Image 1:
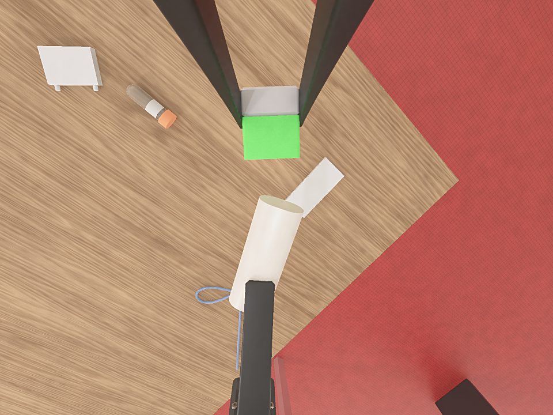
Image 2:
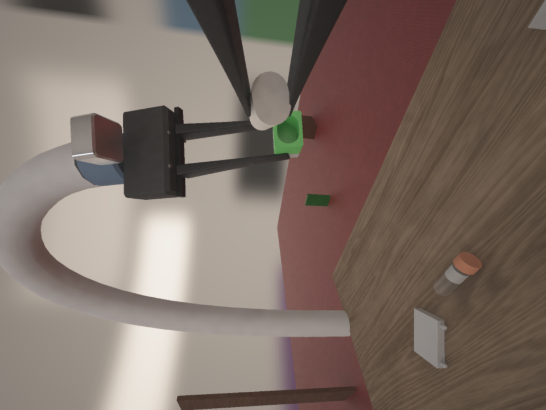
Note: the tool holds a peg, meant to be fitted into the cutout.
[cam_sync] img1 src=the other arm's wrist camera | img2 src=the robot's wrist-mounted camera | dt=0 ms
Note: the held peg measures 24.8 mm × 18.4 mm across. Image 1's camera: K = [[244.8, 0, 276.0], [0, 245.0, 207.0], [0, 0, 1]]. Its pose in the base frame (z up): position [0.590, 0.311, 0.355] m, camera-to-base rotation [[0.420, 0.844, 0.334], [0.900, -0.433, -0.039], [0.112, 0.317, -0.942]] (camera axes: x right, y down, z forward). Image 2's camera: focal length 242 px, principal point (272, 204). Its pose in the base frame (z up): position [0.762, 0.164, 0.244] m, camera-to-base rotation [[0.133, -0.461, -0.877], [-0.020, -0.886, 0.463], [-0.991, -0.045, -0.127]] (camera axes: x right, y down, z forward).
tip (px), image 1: (281, 203)
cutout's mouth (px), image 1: (272, 158)
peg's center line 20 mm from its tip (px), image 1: (270, 237)
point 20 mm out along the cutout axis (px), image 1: (273, 191)
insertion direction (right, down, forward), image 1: [-0.03, -0.98, -0.20]
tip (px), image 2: (260, 113)
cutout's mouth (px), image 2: (288, 129)
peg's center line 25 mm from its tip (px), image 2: (264, 109)
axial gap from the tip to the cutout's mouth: 23.3 mm
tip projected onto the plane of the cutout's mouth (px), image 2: (262, 125)
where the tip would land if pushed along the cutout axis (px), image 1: (280, 158)
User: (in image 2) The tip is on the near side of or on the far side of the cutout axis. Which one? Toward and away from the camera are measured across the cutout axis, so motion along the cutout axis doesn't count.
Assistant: far side
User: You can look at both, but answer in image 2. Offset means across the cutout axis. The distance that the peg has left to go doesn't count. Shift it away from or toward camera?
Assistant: Toward
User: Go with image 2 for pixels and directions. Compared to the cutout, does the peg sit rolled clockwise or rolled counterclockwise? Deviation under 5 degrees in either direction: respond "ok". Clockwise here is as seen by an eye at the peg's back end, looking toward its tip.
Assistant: counterclockwise
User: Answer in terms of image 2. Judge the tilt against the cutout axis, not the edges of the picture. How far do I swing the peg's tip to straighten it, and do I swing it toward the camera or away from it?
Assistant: 19°, toward the camera
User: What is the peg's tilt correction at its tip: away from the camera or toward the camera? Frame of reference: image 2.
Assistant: The tip needs 19° toward the camera.
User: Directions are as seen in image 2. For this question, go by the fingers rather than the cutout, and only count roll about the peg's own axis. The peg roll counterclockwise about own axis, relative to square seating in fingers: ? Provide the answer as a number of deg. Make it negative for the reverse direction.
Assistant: +11
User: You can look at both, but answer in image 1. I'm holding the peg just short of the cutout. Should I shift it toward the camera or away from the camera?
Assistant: I should shift it away from the camera.
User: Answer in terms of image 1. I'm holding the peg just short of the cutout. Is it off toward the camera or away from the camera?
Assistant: It's off toward the camera.
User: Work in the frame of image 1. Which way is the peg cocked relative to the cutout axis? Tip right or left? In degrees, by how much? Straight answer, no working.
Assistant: 19 degrees right
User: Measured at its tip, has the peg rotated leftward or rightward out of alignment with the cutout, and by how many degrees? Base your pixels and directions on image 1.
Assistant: Rightward, 19°
